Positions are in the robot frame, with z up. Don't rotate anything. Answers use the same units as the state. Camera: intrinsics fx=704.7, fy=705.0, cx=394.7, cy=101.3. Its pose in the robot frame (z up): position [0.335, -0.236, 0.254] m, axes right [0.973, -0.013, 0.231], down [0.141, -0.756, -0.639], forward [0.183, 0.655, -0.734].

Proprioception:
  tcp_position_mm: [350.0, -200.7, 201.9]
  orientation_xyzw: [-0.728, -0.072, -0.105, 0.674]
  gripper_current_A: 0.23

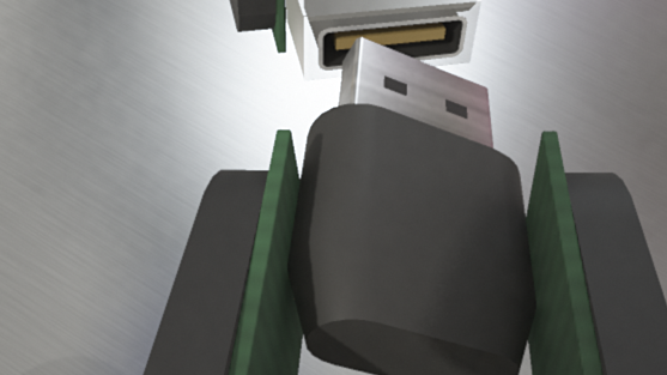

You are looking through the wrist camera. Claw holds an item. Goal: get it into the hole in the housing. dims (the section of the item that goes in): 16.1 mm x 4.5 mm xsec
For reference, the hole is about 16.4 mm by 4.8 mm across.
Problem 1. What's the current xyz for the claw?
[350.0, -200.7, 201.9]
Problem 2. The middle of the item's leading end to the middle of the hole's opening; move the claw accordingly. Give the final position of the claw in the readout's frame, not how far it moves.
[347.5, -196.1, 201.8]
